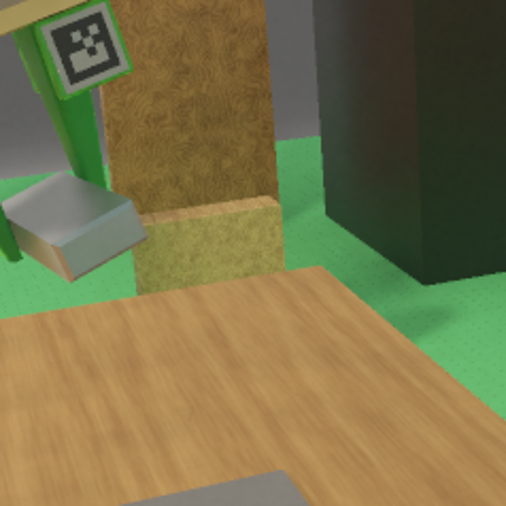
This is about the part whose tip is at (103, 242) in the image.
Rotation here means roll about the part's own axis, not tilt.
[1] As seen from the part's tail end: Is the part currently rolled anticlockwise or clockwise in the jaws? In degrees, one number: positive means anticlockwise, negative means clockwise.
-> -4.3
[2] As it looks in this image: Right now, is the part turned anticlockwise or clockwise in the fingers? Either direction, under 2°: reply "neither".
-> anticlockwise
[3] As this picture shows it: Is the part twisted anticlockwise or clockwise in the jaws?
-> anticlockwise
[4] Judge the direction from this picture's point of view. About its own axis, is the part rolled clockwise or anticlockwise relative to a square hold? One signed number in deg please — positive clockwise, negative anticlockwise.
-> -4.3
